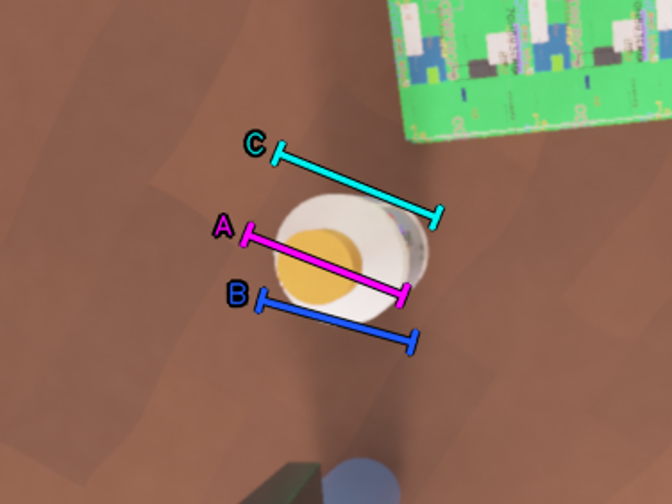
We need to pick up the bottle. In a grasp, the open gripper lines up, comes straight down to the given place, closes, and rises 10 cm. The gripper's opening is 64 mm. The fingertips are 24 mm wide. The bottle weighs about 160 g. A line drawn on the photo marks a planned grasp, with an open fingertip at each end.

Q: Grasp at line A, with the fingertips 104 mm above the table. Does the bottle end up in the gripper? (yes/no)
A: yes
